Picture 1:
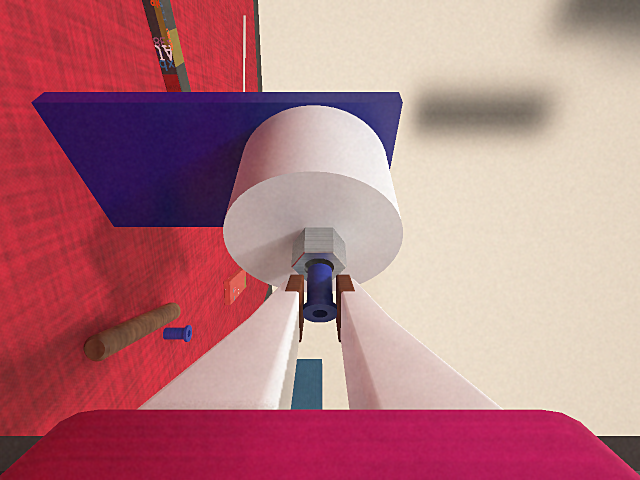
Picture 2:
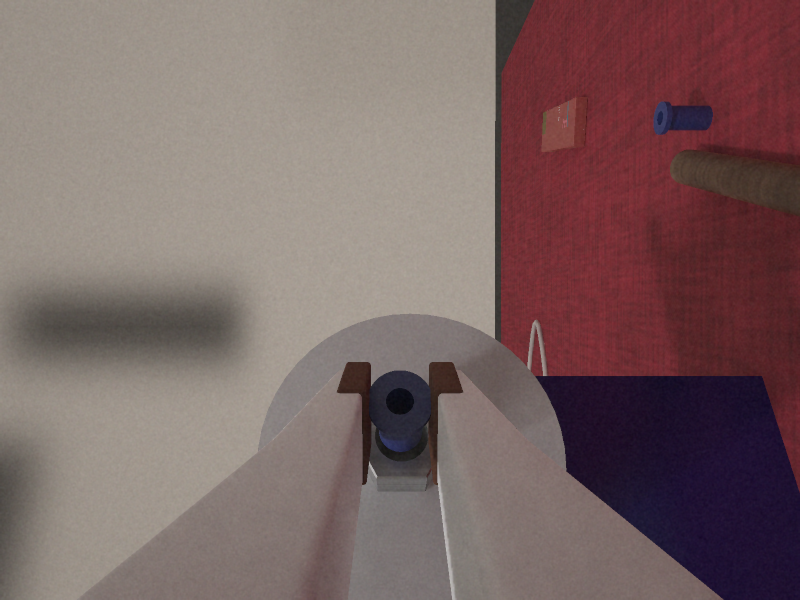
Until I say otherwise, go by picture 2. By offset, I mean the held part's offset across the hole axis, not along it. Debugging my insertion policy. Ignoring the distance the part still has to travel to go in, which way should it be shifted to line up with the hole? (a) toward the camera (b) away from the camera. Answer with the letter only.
a
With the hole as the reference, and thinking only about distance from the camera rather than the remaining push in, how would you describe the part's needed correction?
Closer to the camera
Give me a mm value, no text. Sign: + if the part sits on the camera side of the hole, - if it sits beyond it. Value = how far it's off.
-0.7
